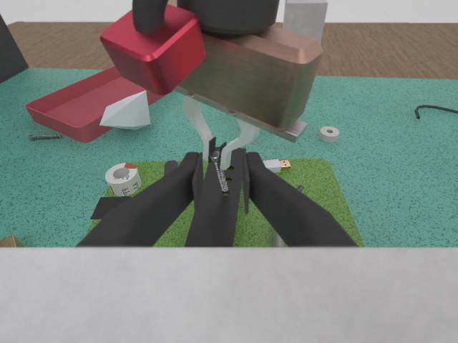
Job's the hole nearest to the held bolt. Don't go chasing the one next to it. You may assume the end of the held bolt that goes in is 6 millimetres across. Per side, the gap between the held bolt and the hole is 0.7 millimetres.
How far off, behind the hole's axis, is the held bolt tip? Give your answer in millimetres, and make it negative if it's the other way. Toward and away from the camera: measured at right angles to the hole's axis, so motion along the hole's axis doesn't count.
0.4
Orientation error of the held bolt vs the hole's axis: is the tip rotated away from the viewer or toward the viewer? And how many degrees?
0.0 deg
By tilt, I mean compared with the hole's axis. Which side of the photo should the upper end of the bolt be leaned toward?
The right.
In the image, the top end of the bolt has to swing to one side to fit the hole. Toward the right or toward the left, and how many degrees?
Toward the right, 8.3°
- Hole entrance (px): [225, 193]
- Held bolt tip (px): [225, 189]
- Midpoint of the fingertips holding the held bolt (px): [216, 163]
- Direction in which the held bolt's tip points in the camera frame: [0.18, 0.72, 0.67]
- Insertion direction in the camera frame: [0.03, 0.74, 0.67]
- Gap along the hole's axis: 4.3 mm
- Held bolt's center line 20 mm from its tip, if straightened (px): [224, 174]
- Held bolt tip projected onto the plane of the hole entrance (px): [225, 192]
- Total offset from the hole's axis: 0.6 mm
